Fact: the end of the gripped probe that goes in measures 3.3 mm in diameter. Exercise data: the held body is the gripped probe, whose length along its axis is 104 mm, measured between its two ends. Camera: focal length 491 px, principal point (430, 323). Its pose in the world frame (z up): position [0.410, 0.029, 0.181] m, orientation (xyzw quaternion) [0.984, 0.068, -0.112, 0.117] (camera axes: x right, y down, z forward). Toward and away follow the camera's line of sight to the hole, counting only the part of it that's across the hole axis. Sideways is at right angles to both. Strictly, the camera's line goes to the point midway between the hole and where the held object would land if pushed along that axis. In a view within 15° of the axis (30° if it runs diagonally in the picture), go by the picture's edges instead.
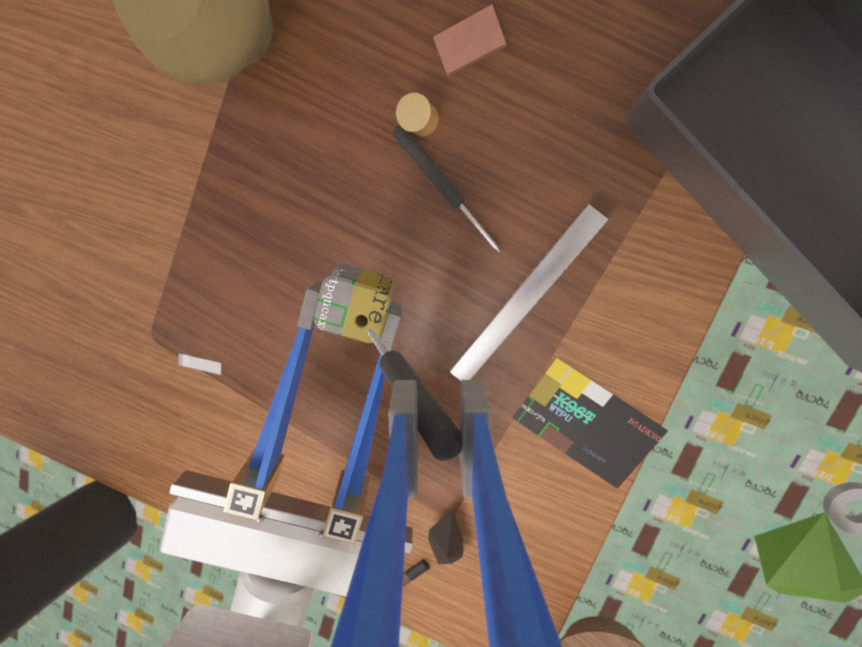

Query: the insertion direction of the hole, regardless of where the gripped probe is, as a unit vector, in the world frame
[-0.25, 0.07, -0.97]
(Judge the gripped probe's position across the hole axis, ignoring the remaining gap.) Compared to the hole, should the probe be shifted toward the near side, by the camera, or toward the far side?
Toward the near side, 1.3 mm.
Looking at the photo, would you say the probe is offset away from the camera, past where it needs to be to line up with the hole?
Yes
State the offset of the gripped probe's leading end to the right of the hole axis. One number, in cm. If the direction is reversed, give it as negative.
0.45
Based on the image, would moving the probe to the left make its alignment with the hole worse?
No
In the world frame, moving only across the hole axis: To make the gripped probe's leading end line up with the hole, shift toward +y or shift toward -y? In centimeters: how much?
0.25 cm +y
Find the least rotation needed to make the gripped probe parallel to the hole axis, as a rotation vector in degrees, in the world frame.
[2, -19, -2]
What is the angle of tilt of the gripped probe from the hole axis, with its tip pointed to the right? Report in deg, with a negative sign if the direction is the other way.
-17.4
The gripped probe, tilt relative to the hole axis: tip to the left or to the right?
Left
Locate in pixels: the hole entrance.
(361, 321)
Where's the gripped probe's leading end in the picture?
(369, 329)
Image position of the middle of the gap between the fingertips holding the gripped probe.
(438, 420)
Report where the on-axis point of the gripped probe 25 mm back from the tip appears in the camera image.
(381, 347)
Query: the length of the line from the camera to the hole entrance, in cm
22.9 cm
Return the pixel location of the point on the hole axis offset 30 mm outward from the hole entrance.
(351, 344)
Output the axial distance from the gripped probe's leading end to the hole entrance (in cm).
0.26
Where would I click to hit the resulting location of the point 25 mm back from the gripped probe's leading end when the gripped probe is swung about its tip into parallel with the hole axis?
(361, 349)
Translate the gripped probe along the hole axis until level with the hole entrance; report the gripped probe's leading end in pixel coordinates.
(369, 327)
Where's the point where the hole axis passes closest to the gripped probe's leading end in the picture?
(360, 323)
